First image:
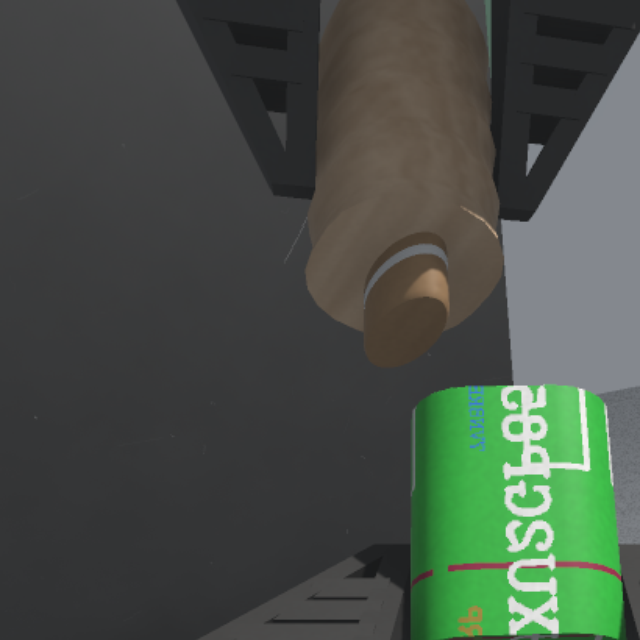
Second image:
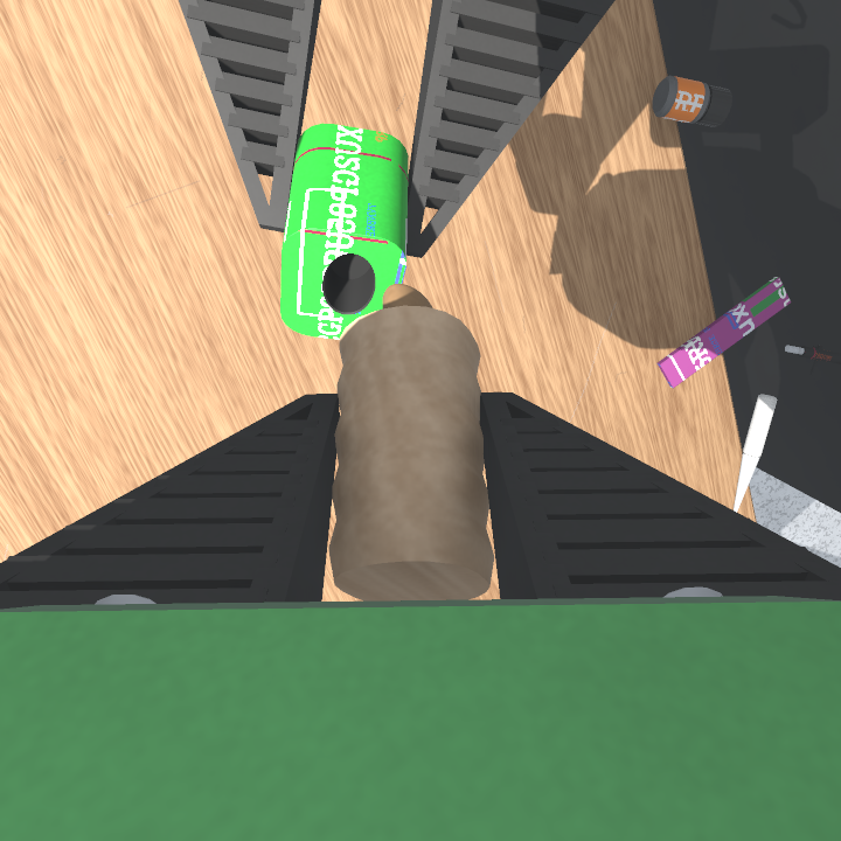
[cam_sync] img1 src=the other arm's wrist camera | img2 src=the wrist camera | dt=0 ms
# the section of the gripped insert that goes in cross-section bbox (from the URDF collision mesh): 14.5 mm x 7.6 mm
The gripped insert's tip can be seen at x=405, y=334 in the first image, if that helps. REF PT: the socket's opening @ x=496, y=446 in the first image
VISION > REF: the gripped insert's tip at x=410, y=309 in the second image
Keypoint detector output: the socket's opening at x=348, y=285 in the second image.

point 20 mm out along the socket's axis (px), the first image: x=492, y=304
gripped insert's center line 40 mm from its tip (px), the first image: x=401, y=83
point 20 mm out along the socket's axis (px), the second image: x=341, y=377
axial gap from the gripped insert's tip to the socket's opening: 0.010 m
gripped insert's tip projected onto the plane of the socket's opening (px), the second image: x=411, y=263
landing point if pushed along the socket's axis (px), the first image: x=404, y=412
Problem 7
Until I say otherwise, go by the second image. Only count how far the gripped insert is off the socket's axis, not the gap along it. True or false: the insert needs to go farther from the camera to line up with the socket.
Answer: True
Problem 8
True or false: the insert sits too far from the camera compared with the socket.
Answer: False
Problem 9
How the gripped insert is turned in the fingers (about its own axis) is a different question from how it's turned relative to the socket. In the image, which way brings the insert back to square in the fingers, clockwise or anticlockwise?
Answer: clockwise
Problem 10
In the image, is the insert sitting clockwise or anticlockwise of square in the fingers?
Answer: anticlockwise
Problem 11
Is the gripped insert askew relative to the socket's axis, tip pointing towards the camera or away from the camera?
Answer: towards
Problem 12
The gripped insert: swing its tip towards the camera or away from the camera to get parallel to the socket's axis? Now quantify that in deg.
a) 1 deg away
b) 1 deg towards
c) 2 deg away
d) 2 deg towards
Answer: c
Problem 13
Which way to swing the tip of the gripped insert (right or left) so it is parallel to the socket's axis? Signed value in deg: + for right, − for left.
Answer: 1
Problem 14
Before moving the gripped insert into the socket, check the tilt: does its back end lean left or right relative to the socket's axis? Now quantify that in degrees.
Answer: right, 1 deg
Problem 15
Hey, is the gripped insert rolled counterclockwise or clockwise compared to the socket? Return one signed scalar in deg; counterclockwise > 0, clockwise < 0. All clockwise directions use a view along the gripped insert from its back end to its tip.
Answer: 32
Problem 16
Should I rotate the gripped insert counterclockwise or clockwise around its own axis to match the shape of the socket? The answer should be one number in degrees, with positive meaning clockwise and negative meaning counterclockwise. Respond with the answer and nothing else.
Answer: 32
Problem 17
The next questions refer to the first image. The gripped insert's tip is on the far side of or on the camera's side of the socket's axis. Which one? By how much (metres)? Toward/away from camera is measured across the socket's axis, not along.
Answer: camera's side, 0.007 m
